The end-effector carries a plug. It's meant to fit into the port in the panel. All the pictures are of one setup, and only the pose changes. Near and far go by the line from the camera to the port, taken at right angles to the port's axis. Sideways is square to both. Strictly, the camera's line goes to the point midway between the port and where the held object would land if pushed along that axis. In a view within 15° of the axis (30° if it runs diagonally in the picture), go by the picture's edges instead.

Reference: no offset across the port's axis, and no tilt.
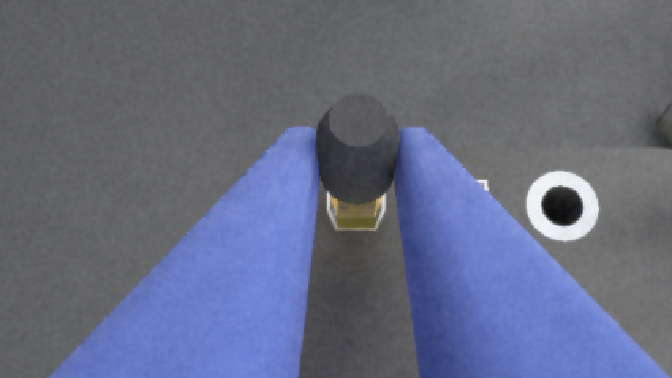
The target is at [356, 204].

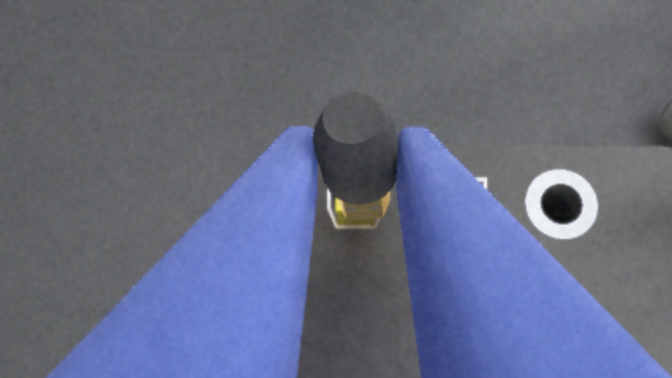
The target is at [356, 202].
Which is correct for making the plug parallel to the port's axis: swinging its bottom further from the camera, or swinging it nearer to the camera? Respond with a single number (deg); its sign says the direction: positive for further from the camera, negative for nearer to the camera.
1
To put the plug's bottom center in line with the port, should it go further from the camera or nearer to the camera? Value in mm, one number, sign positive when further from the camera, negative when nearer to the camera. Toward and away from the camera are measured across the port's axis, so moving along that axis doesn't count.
0.6
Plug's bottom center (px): [363, 196]
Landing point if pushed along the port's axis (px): [363, 206]
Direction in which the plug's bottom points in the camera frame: [0.04, 0.30, 0.95]

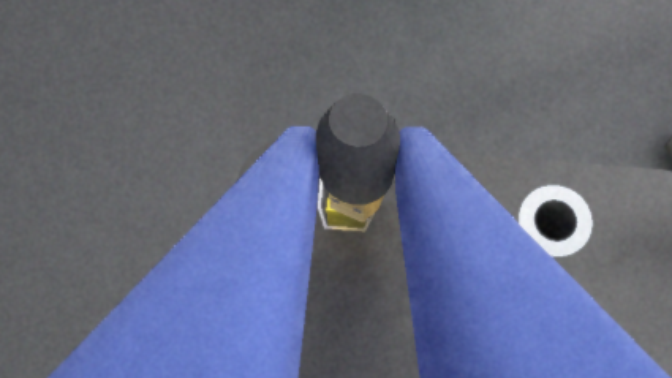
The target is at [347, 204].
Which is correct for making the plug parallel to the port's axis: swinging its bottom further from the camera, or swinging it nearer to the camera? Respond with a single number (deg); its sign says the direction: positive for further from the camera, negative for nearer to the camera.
0
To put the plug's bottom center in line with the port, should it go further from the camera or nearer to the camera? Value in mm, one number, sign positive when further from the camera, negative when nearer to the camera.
-0.2
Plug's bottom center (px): [356, 195]
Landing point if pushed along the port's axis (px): [356, 202]
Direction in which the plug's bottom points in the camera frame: [-0.02, 0.28, 0.96]

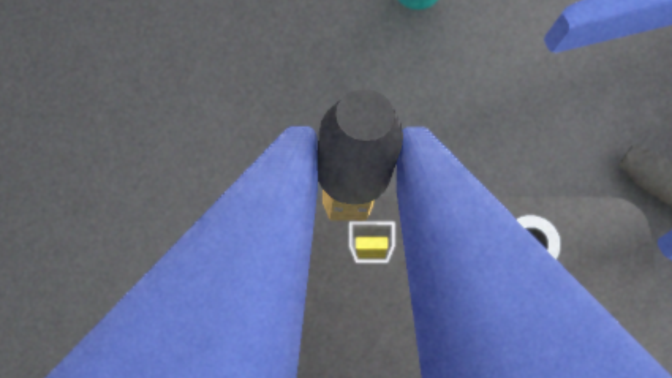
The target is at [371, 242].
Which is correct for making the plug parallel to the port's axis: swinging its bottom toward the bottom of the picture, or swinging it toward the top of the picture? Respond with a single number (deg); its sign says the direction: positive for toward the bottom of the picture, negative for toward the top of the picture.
-2
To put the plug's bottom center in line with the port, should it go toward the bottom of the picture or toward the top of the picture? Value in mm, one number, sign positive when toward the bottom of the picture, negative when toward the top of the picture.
-3.7
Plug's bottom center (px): [348, 198]
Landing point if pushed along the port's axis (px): [348, 259]
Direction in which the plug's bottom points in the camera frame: [-0.09, 0.32, 0.94]

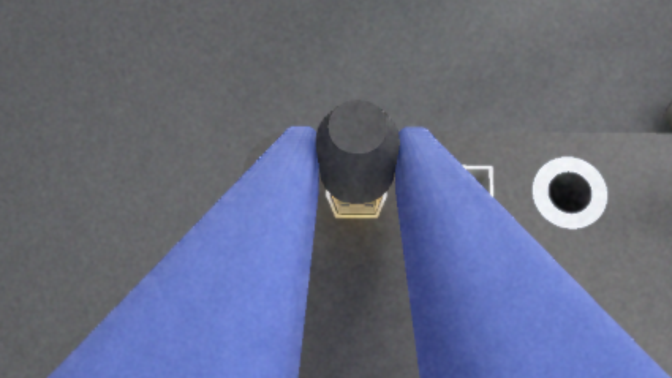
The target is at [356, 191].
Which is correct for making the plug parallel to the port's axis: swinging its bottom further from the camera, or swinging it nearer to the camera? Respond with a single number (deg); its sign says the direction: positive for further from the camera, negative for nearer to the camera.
-3
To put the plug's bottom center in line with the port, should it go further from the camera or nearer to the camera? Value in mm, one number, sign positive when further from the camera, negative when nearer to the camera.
0.0
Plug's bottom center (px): [357, 190]
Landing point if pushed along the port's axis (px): [357, 191]
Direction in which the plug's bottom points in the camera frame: [-0.02, 0.23, 0.97]

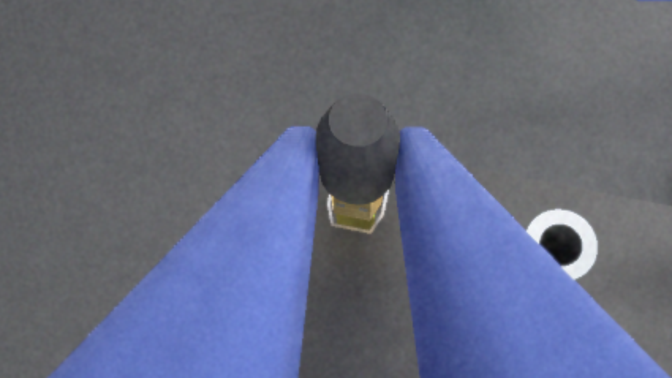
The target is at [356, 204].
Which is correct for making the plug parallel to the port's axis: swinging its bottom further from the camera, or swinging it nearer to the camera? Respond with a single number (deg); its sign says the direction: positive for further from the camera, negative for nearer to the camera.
0
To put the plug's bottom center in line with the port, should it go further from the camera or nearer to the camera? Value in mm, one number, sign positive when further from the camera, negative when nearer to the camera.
0.1
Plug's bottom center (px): [356, 195]
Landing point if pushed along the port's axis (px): [356, 205]
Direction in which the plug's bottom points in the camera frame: [-0.02, 0.28, 0.96]

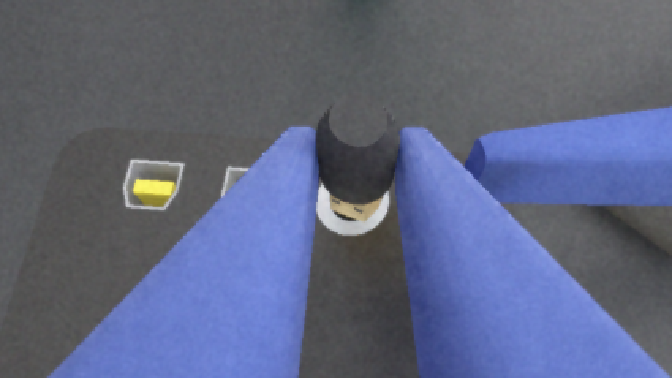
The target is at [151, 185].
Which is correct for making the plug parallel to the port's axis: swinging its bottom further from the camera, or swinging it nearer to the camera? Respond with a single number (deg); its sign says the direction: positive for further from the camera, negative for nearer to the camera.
-10
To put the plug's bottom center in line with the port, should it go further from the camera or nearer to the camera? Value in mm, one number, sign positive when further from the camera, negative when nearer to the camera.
20.0
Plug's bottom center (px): [356, 195]
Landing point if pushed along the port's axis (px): [358, 202]
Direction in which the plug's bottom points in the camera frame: [-0.02, 0.28, 0.96]

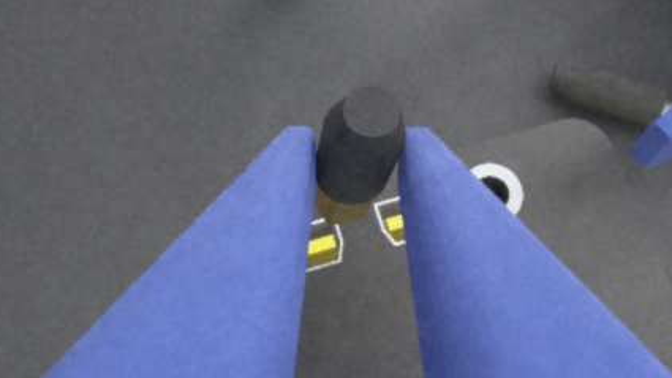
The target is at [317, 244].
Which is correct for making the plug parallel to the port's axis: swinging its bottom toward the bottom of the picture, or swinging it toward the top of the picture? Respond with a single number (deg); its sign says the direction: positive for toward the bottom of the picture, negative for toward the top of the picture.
-4
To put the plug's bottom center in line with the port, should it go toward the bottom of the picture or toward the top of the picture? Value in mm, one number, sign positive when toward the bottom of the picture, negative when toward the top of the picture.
1.5
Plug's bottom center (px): [340, 201]
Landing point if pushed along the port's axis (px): [341, 236]
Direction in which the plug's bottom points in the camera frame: [-0.15, 0.35, 0.93]
